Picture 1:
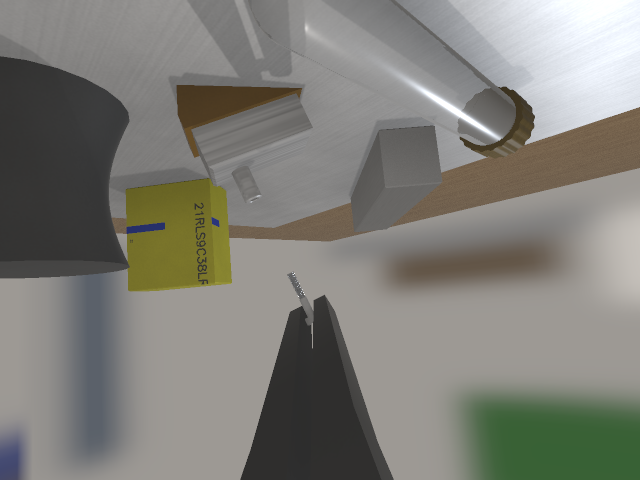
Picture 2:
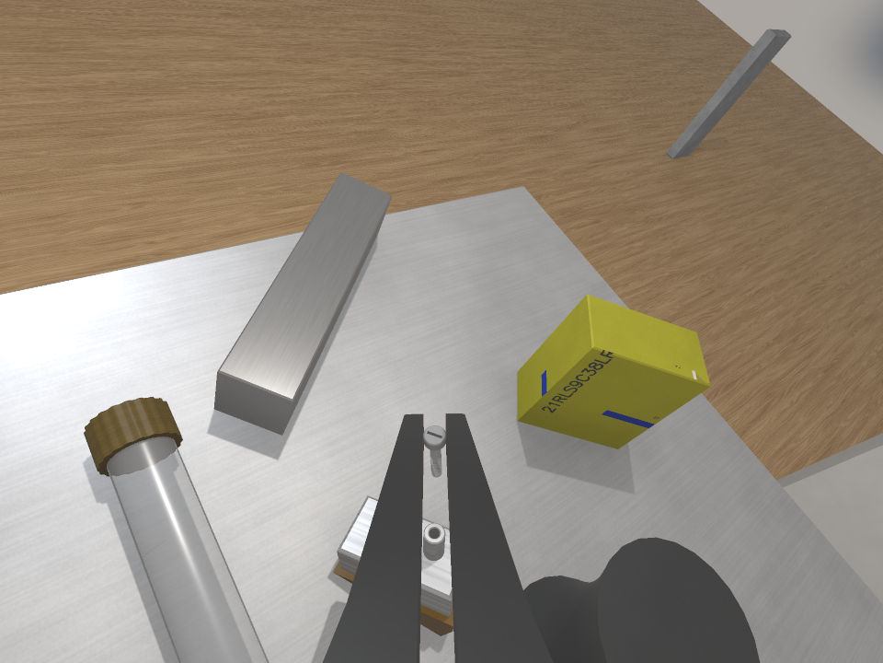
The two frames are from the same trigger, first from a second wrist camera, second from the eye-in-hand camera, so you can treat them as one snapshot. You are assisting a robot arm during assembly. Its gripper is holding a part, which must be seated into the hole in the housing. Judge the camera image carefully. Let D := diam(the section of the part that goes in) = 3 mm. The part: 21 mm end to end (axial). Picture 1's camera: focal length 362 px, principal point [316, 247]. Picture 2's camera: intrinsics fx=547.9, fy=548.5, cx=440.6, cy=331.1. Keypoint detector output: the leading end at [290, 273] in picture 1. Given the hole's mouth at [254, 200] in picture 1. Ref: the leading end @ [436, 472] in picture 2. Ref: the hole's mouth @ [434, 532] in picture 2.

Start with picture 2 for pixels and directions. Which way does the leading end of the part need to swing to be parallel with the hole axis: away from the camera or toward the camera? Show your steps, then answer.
Leading end at [436, 472]
20 mm back along its center line: [434, 436]
If it were straight, that would be at [438, 430]
The difference has a component of 6.0 px toward the camera
At about 3.39 px/mm, that's 6.0 / 3.39 = 1.8 mm
Its back end leans asin(1.8 / 20) = 5° that way, so its leading end points away from the camera
Final answer: toward
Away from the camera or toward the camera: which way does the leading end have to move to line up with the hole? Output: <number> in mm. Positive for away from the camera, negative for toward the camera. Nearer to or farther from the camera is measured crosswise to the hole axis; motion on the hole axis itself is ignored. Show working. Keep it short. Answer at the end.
Picture 2: leading end at [436, 472], hole at [434, 532]
Picture 1: leading end at [290, 273], hole at [254, 200]
Let g be the gap along the axis, d the offset away from picture 2's camera, and s the offset to the right in picture 2
s ≈ 0.0 mm
In picture 2 it looks 15.5 mm out along the axis: 0.42 g + 0.91 d = 15.5
In picture 1 it looks 30.6 mm out along the axis: 0.97 g + 0.22 d + 0.05 s = 30.6
Solving: g = 30.9 mm, d = 2.8 mm
Final answer: -2.8
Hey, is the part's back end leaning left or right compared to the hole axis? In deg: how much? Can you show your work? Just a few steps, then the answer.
Leading end at [436, 472]
20 mm back along its center line: [434, 436]
If it were straight, that would be at [438, 430]
The difference has a component of 3.2 px left
At about 4.04 px/mm, that's 3.2 / 4.04 = 0.8 mm
Its back end leans asin(0.8 / 20) = 2° that way, so its leading end points right
Final answer: left, 2°
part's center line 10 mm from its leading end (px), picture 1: [301, 296]
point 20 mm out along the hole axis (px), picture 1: [276, 247]
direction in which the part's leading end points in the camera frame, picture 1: [-0.45, -0.88, 0.14]
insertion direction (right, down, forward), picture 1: [-0.43, -0.90, 0.04]
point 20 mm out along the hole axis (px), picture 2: [435, 501]
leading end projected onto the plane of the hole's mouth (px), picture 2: [434, 524]
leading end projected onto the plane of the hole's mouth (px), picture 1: [256, 200]
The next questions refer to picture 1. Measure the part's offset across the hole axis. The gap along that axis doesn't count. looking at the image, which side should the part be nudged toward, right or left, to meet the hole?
left
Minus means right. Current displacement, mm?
-0.6 mm
